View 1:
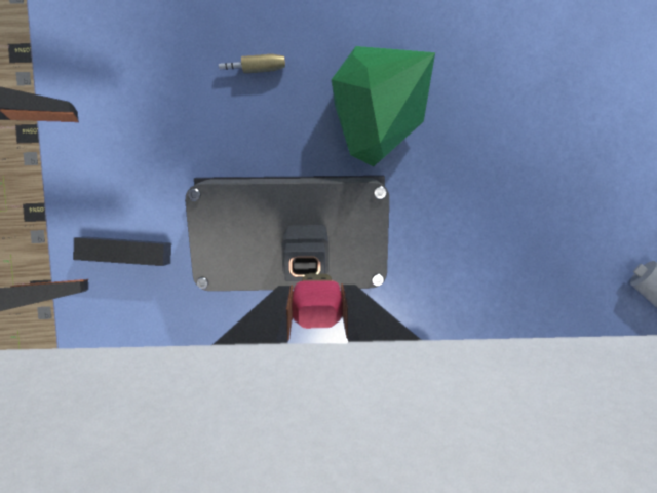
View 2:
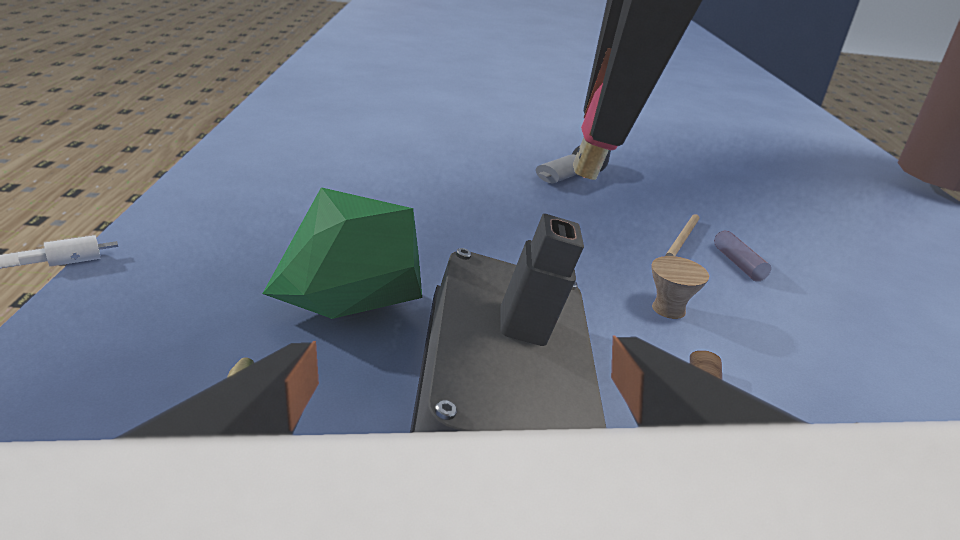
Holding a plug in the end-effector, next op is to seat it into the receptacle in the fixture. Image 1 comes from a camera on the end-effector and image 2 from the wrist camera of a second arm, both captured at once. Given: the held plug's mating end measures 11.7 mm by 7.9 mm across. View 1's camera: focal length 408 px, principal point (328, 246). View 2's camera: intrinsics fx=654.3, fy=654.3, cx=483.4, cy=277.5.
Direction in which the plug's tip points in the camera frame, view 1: [-0.03, -0.27, 0.96]
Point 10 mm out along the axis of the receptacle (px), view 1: (304, 273)
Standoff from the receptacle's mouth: 20.3 mm

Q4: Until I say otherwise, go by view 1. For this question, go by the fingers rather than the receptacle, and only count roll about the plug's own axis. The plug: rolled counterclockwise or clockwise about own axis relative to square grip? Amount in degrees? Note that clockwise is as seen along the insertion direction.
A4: 0°
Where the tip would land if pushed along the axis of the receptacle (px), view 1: (316, 266)
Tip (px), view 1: (316, 283)
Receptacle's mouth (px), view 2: (563, 229)
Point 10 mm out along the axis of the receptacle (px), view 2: (573, 204)
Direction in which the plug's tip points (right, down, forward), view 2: [-0.30, 0.81, 0.50]
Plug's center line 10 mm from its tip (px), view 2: (595, 144)
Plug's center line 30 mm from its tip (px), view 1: (317, 316)
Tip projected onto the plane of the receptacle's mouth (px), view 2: (562, 222)
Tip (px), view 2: (584, 171)
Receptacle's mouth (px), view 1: (304, 266)
